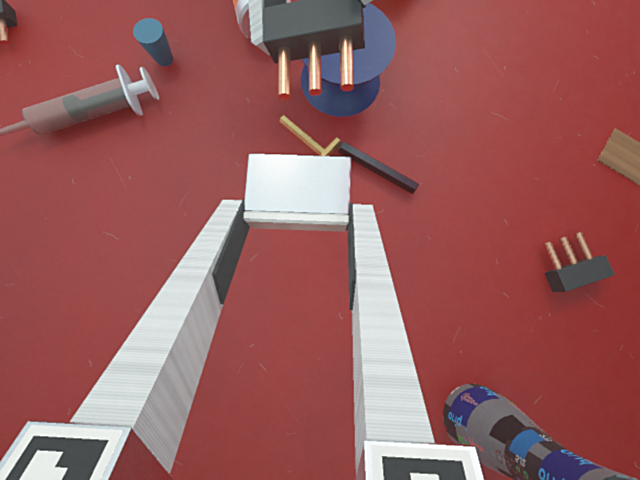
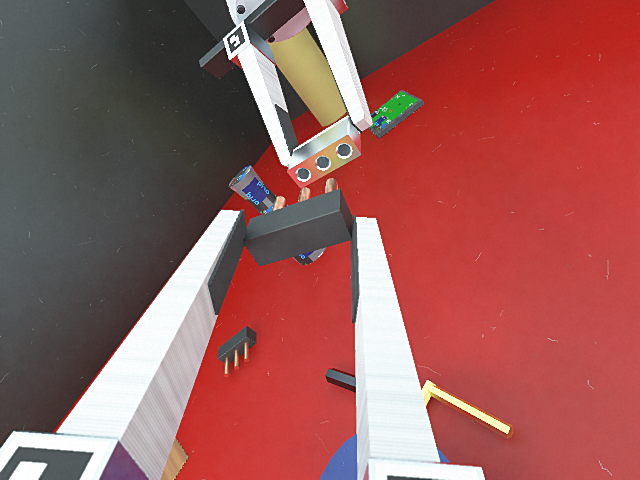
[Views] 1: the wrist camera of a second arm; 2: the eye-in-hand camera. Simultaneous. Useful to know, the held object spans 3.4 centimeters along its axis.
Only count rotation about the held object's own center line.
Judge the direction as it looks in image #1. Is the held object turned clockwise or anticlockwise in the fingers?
clockwise
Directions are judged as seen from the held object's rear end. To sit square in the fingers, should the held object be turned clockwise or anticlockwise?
clockwise
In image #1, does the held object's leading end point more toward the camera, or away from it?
toward
